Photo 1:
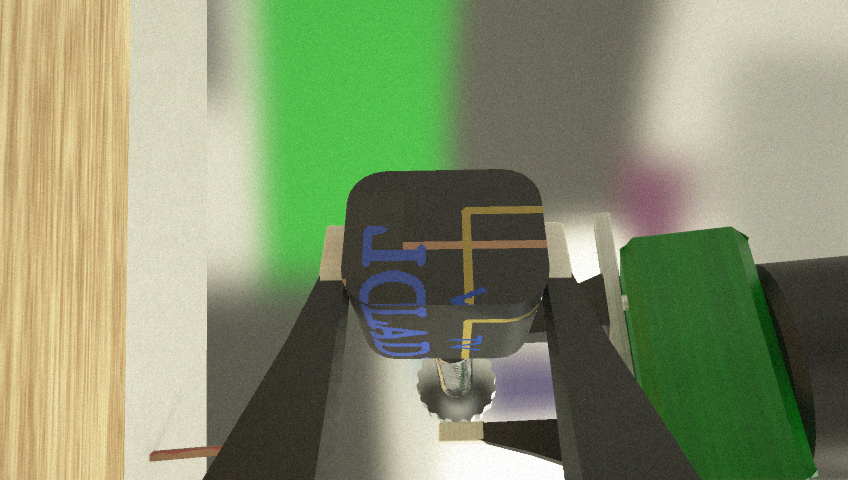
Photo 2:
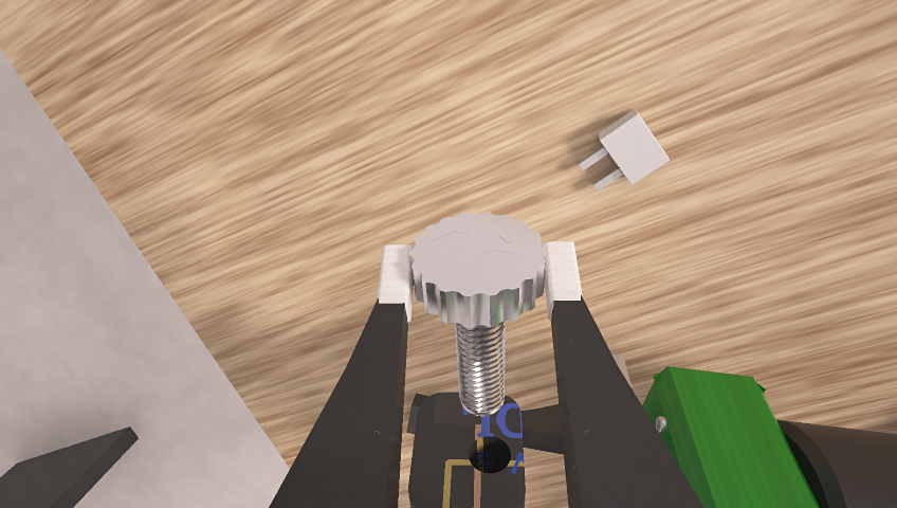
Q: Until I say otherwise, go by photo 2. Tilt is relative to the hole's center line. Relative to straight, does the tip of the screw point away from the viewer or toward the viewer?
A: away
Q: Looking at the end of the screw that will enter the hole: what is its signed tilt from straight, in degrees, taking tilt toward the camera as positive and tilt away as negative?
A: -2°
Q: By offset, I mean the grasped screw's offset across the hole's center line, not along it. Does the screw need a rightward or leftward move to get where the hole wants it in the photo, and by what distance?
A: Rightward, 2 mm
